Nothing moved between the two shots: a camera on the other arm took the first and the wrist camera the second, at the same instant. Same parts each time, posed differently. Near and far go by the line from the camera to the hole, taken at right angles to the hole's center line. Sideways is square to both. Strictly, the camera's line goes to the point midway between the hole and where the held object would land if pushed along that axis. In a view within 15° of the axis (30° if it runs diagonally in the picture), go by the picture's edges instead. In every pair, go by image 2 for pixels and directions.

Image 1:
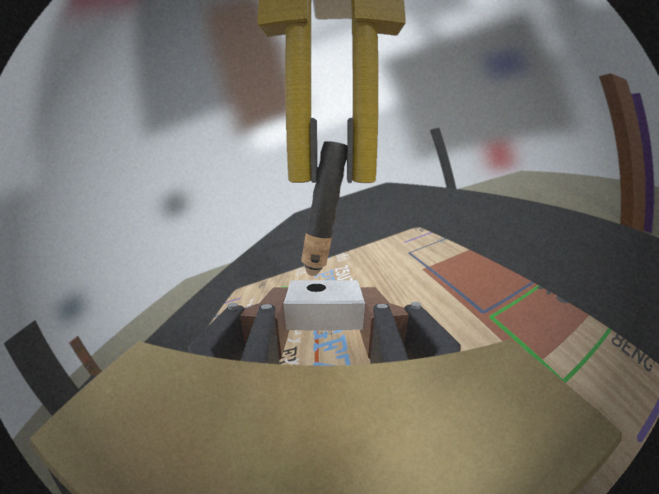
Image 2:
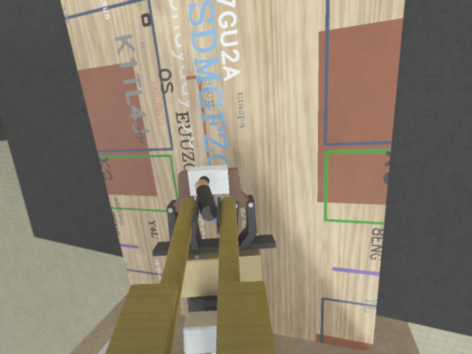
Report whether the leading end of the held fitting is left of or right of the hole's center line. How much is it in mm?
left, 2.0 mm
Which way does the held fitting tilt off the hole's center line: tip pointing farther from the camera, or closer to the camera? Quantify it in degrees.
farther, 3°
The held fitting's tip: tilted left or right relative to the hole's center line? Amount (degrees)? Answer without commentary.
left, 10°
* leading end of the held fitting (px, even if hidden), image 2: (201, 183)
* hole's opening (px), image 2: (204, 180)

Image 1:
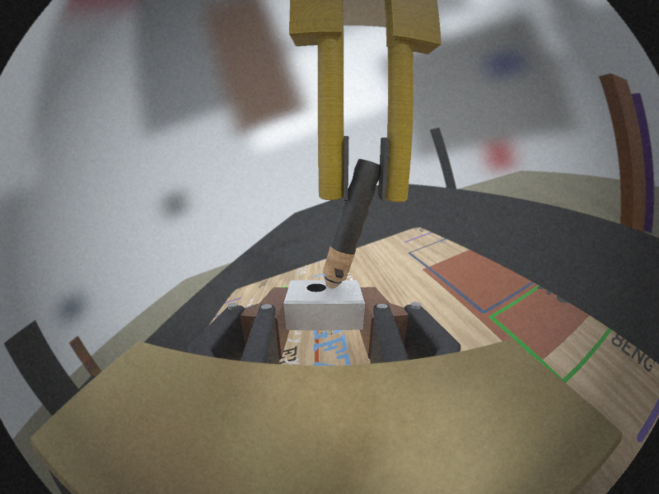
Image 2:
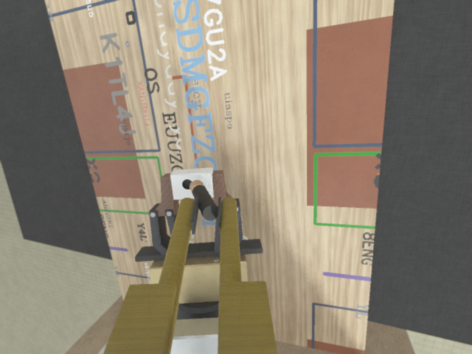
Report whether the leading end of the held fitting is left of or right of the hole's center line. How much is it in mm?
right, 6.7 mm
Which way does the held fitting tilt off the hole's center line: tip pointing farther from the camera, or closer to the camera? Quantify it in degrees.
farther, 7°
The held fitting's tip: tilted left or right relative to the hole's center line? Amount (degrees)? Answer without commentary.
left, 15°
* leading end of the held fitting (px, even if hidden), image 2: (195, 184)
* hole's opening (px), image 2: (187, 184)

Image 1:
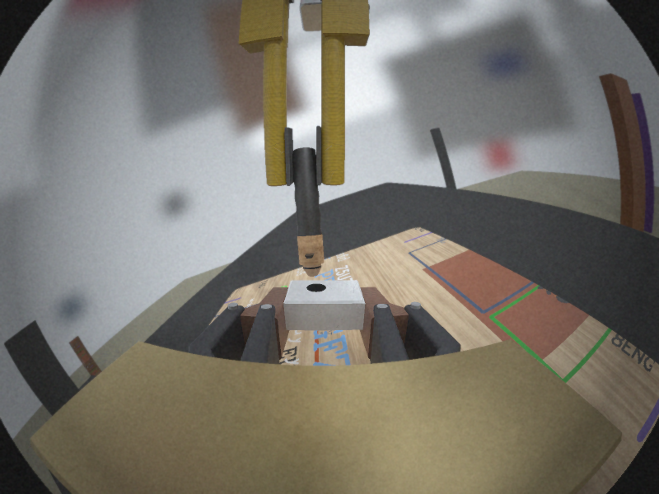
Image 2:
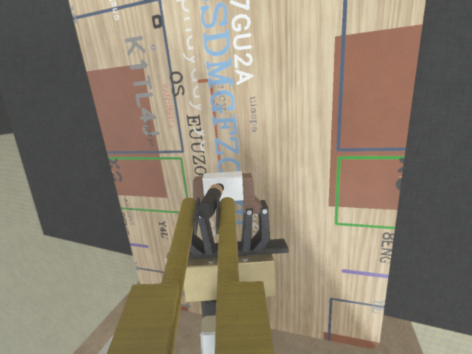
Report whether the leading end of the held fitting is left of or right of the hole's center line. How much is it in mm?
left, 1.9 mm
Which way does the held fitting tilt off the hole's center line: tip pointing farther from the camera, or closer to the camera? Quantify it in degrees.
farther, 9°
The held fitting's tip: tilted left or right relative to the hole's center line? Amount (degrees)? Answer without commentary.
right, 5°
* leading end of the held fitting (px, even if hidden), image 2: (216, 189)
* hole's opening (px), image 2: (218, 188)

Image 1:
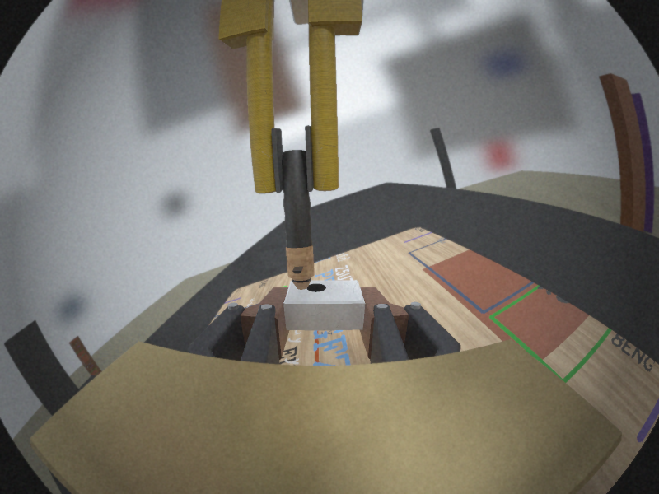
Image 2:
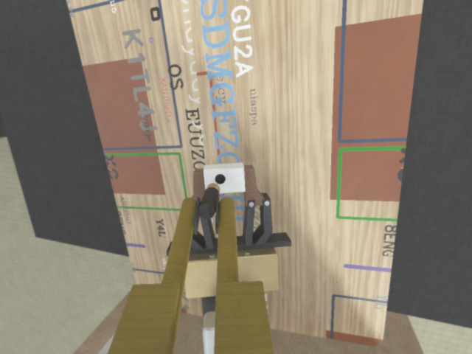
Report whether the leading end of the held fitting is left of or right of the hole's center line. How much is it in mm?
left, 5.7 mm
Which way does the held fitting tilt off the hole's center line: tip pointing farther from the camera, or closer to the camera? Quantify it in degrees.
farther, 6°
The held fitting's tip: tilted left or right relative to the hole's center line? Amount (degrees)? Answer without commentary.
right, 3°
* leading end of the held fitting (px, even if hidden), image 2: (213, 187)
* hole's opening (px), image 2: (220, 179)

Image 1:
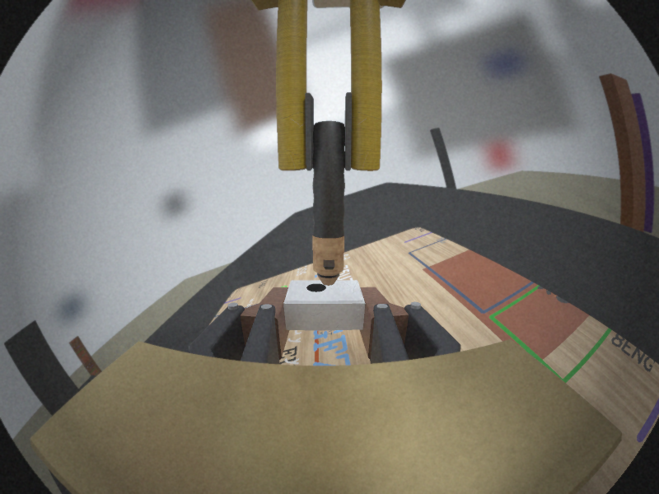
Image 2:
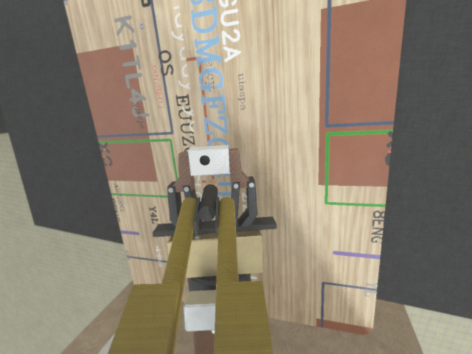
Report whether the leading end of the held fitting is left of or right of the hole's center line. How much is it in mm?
right, 11.1 mm
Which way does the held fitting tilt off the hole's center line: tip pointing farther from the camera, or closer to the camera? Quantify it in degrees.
farther, 1°
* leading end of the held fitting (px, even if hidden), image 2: (211, 183)
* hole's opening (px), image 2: (204, 160)

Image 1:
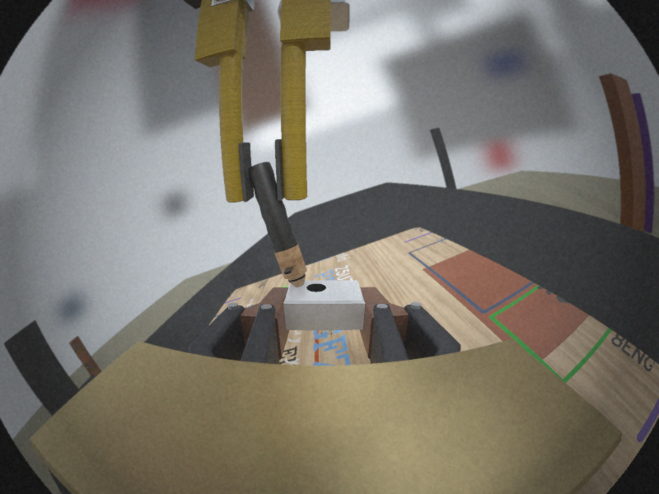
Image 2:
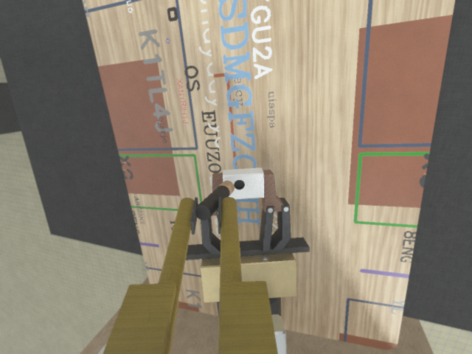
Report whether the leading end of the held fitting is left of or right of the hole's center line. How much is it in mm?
left, 8.6 mm
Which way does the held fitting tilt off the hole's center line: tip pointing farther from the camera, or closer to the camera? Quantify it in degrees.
farther, 5°
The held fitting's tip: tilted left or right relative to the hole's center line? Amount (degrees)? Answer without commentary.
right, 18°
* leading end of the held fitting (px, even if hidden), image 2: (229, 185)
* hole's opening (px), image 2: (239, 184)
